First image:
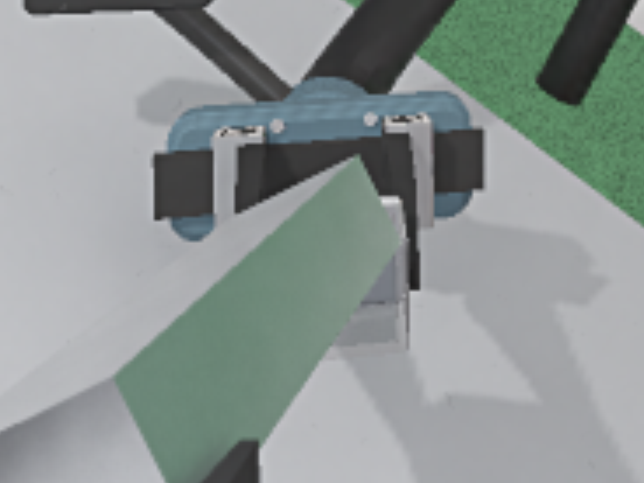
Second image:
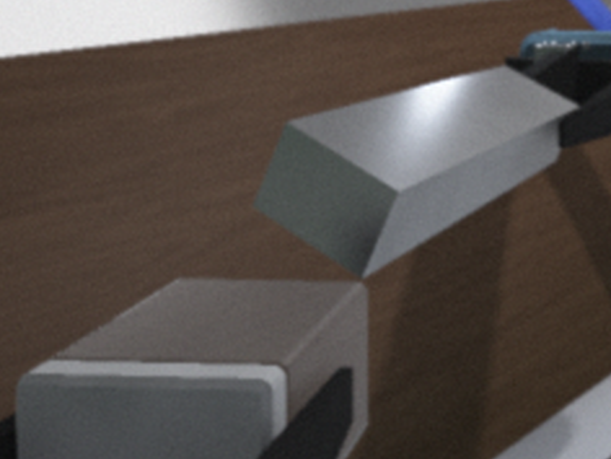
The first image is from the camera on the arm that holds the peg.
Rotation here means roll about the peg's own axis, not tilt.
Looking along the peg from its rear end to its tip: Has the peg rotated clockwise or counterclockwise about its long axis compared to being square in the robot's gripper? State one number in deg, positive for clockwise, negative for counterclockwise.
-25.2

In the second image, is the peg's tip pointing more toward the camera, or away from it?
Toward

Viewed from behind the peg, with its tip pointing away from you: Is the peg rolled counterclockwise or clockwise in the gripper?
Counterclockwise

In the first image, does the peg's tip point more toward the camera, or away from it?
Away
